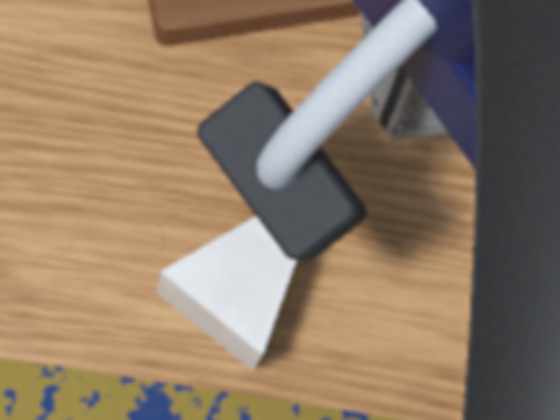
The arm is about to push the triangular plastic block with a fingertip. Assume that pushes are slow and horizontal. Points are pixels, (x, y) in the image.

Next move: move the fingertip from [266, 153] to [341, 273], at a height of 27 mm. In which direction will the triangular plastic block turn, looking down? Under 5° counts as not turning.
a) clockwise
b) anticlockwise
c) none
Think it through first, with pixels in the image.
In the image, it goes mostly down.
The center of mass is at [245, 277].
The push's line passes right of the center of mass.
Pushing down, right of the center of mass, turns it clockwise.
Answer: a
